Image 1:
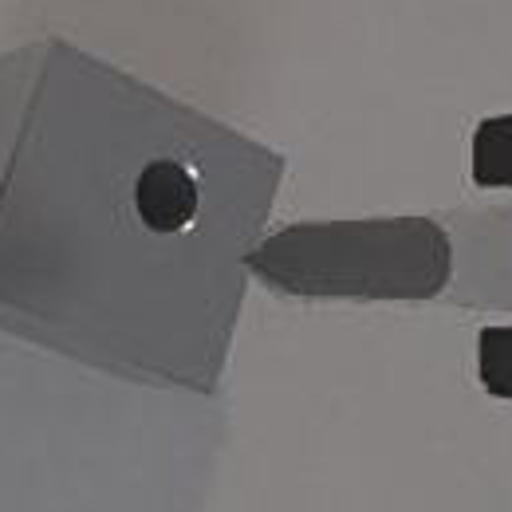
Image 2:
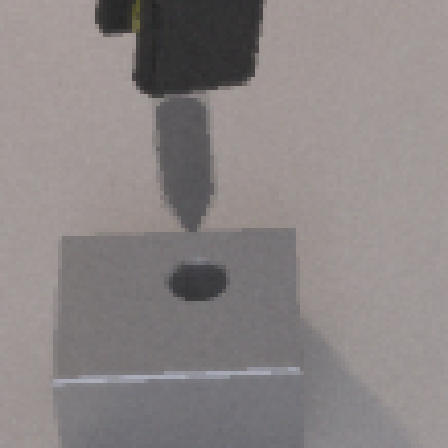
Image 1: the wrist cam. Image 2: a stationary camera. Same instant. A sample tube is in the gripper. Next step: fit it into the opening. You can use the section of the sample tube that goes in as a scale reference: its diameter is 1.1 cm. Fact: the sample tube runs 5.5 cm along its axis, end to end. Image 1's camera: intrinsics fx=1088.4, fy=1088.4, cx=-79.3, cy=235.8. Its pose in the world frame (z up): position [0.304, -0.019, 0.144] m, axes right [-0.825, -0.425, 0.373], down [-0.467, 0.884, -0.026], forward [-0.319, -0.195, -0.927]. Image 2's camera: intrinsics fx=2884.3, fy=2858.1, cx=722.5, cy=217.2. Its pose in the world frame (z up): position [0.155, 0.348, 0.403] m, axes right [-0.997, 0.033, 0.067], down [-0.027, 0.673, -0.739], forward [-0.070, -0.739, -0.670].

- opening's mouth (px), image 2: (197, 279)
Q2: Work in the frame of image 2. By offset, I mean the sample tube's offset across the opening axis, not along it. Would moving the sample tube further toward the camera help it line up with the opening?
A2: No
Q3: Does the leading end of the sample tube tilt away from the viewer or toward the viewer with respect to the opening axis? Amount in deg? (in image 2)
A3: 0 degrees
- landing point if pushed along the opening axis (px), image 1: (149, 261)
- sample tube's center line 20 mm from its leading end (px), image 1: (351, 259)
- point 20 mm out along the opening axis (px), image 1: (251, 187)
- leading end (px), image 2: (192, 231)
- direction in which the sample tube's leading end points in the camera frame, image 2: [-0.05, 0.74, 0.67]
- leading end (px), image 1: (245, 260)
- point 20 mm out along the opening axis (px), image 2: (192, 206)
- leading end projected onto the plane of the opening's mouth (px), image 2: (199, 317)
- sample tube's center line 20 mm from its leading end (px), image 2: (185, 154)
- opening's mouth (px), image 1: (169, 195)
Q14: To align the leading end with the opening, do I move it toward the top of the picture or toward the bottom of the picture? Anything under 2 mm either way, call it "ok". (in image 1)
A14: up
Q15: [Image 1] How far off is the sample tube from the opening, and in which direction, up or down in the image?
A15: 10.2 mm down
